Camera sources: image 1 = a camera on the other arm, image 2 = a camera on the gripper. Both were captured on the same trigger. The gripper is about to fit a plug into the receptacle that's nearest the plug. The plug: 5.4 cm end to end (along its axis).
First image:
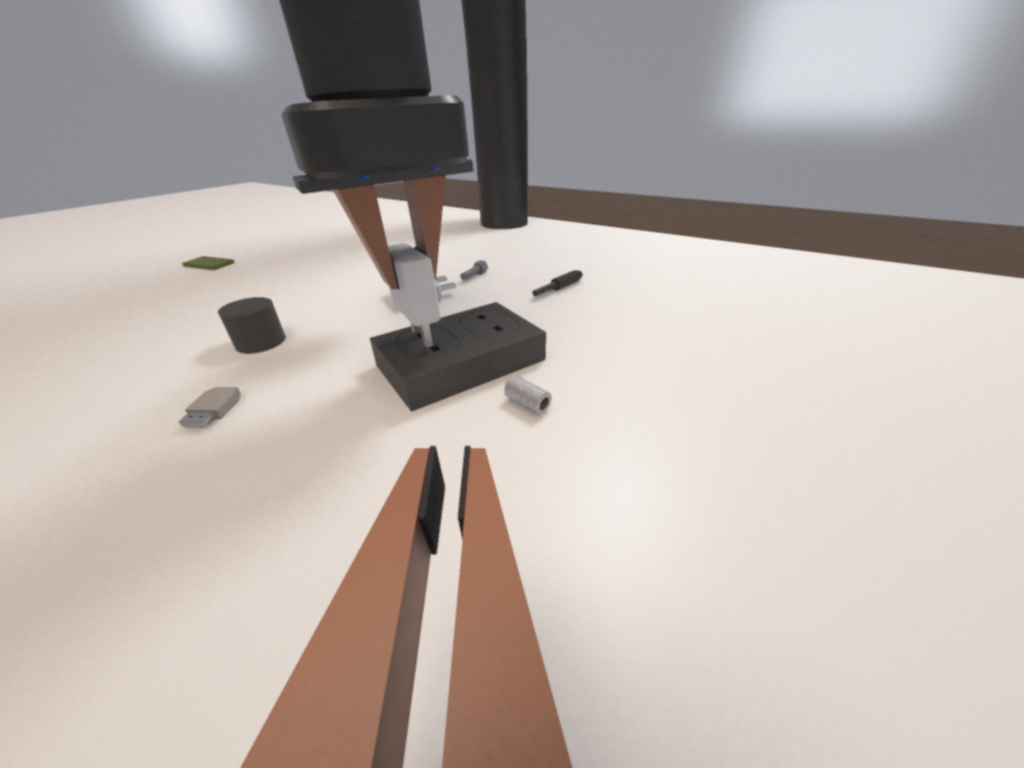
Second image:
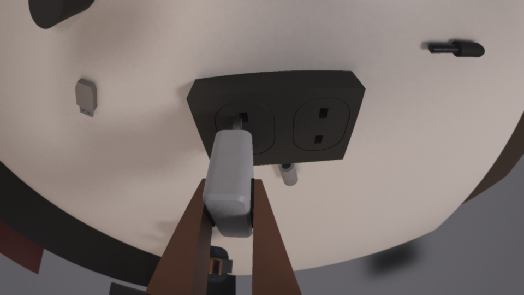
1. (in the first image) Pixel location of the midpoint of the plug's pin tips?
[422, 338]
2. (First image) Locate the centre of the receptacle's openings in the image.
[428, 341]
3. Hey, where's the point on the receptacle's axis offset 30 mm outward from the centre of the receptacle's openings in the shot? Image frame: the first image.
[421, 297]
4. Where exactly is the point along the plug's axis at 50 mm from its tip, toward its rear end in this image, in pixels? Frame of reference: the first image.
[406, 259]
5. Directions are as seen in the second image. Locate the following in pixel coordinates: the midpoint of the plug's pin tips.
[239, 136]
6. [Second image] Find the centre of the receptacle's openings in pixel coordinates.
[245, 131]
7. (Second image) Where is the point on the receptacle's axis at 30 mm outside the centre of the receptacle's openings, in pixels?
[244, 172]
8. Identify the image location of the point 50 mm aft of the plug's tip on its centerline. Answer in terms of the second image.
[231, 213]
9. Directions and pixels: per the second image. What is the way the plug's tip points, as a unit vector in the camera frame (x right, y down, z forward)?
[0.00, -0.72, 0.69]
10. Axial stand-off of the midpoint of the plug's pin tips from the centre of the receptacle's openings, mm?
4 mm
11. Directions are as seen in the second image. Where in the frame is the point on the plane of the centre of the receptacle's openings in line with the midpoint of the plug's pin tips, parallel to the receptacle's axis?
[240, 132]
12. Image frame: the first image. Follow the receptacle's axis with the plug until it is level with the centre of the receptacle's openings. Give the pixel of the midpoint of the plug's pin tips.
[423, 343]
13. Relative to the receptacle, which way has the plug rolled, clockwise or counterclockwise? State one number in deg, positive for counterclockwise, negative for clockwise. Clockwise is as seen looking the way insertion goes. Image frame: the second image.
-4
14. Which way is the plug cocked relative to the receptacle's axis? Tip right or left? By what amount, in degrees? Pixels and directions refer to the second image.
right, 2°
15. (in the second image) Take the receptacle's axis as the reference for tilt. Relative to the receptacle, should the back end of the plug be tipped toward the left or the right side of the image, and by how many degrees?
Toward the right side, 2 degrees
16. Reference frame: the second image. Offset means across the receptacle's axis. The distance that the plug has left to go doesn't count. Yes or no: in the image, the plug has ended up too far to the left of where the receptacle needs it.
Yes
